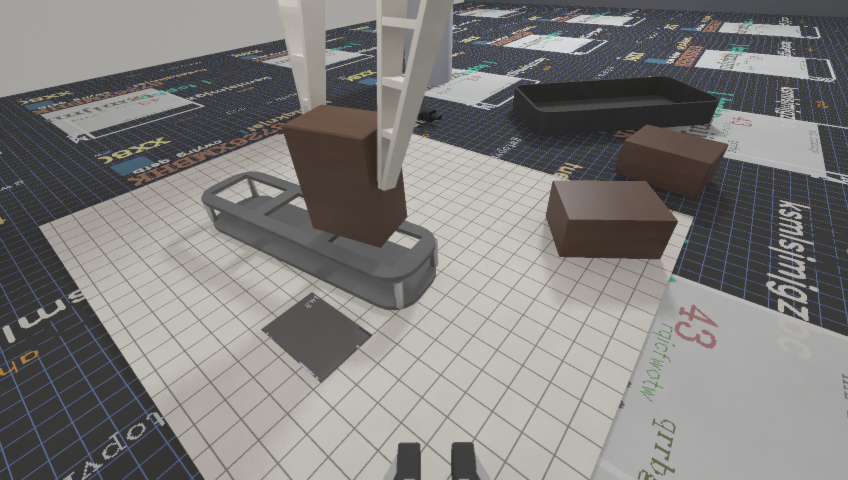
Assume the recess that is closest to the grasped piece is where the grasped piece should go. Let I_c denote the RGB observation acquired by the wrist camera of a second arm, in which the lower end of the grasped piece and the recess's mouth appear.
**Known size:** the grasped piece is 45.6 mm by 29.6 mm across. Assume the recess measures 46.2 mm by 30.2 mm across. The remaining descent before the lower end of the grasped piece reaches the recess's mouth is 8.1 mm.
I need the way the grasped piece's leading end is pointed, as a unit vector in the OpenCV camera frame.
[0.06, 0.79, 0.61]
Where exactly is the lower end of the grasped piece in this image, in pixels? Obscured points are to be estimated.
(360, 223)
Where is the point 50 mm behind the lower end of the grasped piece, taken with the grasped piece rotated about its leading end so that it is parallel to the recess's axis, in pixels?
(347, 142)
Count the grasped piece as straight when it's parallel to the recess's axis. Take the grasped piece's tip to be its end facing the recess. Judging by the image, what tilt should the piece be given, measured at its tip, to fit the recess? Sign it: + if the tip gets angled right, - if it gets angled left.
-1.7°
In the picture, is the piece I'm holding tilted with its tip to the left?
No
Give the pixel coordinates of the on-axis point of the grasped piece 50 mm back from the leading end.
(344, 143)
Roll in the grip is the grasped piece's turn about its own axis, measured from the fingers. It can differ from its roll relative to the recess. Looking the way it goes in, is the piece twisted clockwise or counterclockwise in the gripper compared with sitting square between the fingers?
It's twisted counterclockwise in the gripper.
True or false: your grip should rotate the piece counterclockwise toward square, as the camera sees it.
False
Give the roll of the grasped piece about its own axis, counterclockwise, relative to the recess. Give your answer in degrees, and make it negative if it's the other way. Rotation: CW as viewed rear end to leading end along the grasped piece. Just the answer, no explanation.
+4.9
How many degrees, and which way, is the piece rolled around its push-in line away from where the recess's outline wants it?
4.9° counterclockwise.
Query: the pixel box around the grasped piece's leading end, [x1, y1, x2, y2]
[315, 203, 405, 247]
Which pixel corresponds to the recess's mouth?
(375, 238)
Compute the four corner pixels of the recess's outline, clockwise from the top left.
(327, 241), (360, 214), (422, 236), (392, 267)
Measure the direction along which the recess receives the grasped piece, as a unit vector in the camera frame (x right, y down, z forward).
[0.03, 0.80, 0.60]
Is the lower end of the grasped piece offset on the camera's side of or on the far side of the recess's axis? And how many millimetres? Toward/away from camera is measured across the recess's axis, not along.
Far side, 6 mm
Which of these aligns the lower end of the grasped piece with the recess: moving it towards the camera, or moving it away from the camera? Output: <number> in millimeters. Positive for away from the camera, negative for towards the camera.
-6
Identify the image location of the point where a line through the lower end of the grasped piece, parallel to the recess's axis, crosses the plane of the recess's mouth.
(362, 234)
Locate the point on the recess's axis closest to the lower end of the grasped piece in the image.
(373, 227)
